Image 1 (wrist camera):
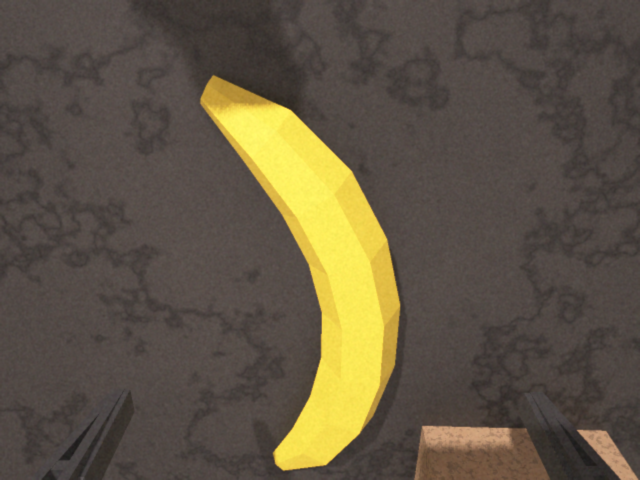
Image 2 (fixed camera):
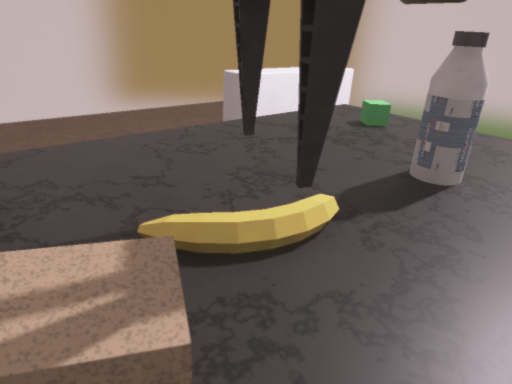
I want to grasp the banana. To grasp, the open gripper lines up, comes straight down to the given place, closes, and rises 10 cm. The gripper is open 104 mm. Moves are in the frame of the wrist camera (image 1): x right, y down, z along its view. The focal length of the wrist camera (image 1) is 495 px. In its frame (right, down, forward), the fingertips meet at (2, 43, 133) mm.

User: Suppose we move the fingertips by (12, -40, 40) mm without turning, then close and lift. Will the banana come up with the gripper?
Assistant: Yes.

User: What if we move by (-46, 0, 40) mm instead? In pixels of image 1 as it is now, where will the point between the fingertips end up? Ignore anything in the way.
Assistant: (191, 364)

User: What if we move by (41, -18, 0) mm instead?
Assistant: (477, 334)

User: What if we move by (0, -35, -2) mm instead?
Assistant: (326, 272)

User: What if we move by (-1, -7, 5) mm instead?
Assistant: (323, 371)
